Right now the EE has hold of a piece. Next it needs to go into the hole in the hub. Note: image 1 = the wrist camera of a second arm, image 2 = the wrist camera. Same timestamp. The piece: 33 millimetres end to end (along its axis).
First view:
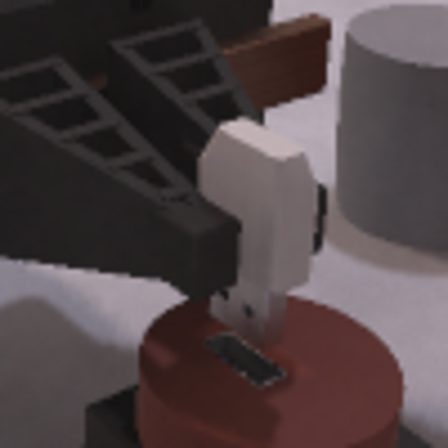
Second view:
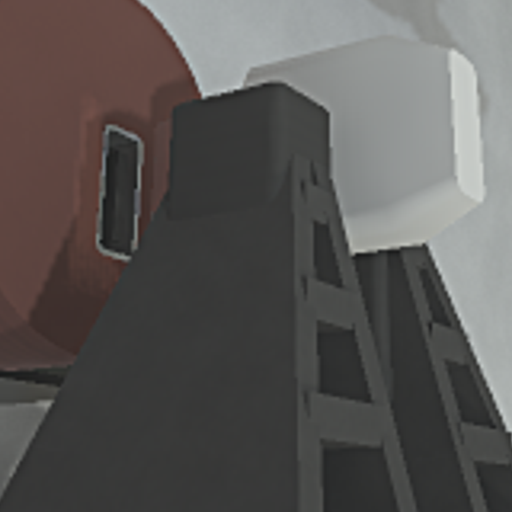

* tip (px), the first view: (244, 328)
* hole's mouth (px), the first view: (243, 358)
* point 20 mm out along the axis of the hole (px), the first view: (251, 250)
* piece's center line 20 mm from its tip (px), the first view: (254, 217)
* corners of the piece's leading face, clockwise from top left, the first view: (208, 313), (229, 305), (283, 343), (261, 353)
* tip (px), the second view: (165, 184)
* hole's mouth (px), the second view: (120, 192)
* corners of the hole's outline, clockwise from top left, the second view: (108, 128), (139, 141), (132, 257), (99, 247)
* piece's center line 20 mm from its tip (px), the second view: (335, 150)
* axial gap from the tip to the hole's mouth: 0.006 m
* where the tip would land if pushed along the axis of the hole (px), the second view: (121, 192)
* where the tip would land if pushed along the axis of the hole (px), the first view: (242, 358)
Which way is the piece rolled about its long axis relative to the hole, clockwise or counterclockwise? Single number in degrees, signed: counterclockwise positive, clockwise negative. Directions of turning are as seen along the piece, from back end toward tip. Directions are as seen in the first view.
0
